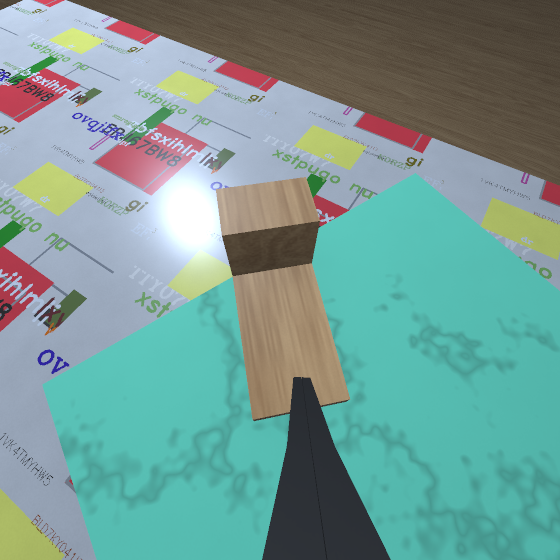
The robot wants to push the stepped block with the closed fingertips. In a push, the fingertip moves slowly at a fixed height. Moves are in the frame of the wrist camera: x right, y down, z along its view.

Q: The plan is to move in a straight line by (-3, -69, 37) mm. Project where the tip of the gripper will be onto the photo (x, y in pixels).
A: (291, 234)

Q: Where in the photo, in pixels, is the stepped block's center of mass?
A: (273, 269)

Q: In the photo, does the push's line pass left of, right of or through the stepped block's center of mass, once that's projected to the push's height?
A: Right of it

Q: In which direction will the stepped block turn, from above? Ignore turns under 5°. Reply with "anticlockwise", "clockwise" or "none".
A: anticlockwise
